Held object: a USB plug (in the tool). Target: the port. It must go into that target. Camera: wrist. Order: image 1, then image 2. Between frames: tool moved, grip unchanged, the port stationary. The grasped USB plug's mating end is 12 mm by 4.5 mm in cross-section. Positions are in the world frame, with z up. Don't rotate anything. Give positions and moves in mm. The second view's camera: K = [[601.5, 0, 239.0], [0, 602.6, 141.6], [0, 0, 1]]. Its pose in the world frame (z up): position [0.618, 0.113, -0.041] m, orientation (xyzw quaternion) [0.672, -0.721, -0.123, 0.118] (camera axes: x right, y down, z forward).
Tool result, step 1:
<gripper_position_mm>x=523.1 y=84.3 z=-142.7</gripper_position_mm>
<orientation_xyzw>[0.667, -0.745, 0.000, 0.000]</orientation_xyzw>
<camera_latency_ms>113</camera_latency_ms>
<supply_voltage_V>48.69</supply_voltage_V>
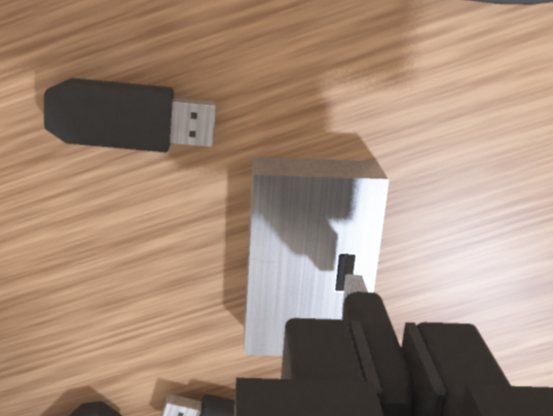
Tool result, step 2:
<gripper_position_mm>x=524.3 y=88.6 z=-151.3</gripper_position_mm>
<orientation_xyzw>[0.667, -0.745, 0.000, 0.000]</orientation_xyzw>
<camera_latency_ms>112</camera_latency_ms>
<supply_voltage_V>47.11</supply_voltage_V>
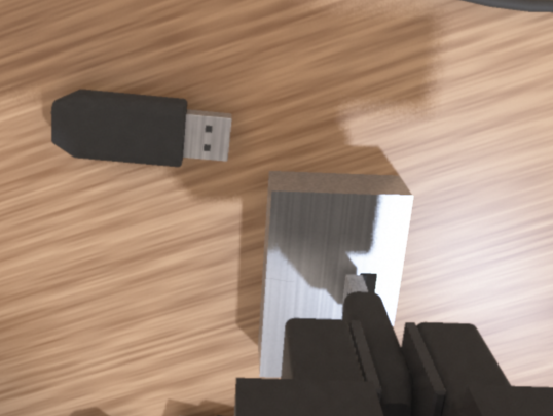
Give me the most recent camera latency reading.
112 ms
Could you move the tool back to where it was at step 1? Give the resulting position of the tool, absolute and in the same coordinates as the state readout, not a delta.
x=523.1 y=84.3 z=-142.7
